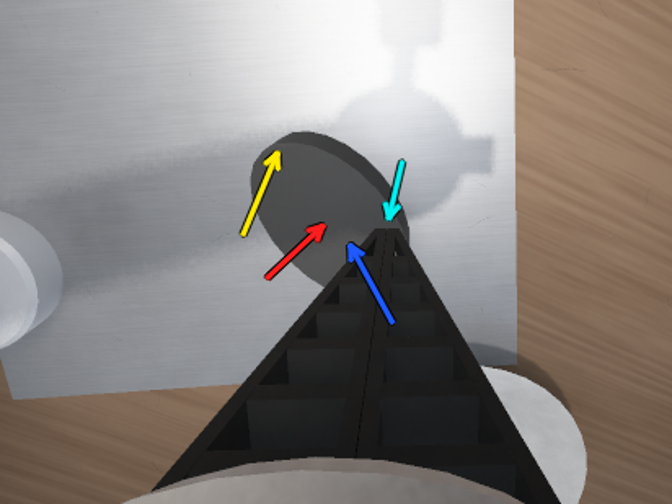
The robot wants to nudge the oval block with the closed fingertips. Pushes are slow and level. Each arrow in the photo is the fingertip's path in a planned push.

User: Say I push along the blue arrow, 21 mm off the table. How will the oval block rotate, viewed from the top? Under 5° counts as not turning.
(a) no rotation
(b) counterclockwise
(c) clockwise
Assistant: a
